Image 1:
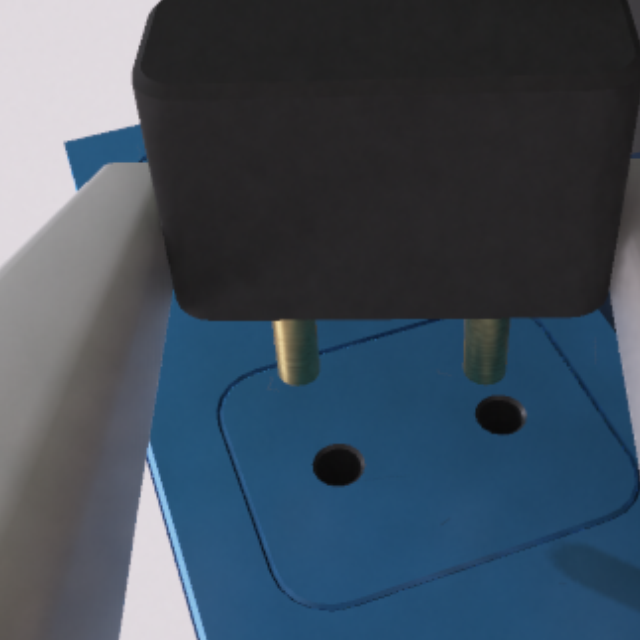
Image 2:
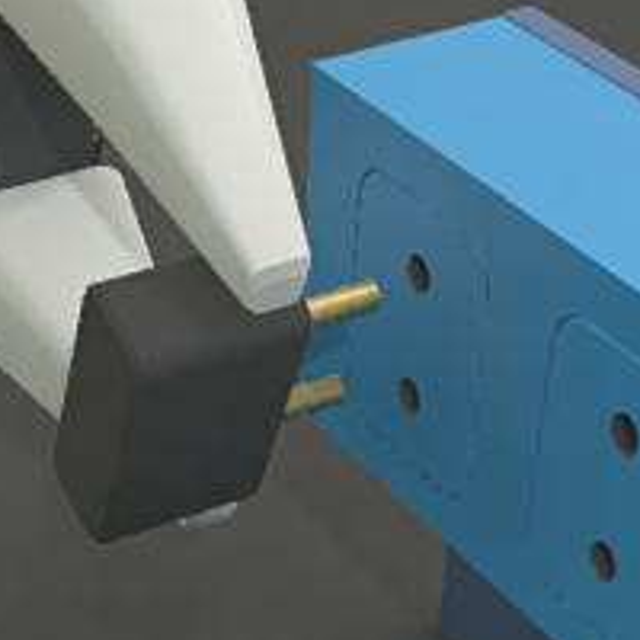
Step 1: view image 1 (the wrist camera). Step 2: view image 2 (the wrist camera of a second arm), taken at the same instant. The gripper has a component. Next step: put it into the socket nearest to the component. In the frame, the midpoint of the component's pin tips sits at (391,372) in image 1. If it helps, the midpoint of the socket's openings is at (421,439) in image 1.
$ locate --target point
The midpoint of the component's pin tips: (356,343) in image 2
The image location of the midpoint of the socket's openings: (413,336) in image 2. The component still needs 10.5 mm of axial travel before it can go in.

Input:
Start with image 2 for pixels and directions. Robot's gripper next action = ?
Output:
Twist the component 21 deg counterclockwise, as seen from its rear end. Shift the component 1.3 mm down in the image and 2.9 mm away from the camera. Then guide it straight in.
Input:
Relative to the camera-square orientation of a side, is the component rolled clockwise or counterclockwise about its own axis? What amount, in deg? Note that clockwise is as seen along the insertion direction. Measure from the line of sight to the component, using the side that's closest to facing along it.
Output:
counterclockwise, 34 deg
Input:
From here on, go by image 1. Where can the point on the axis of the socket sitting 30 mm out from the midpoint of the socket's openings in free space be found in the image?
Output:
(425,235)
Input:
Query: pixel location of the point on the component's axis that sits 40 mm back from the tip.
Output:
(384,37)
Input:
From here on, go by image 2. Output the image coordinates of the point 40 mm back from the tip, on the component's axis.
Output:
(97,420)
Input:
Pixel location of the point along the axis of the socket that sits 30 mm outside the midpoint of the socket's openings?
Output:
(227,393)
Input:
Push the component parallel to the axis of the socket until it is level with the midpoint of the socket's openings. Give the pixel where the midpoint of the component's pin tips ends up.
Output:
(421,323)
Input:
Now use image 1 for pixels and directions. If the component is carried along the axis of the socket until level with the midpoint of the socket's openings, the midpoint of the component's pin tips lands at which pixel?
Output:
(391,435)
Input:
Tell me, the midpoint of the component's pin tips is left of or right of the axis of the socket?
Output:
left
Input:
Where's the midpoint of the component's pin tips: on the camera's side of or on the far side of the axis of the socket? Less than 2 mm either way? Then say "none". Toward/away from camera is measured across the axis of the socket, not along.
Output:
none
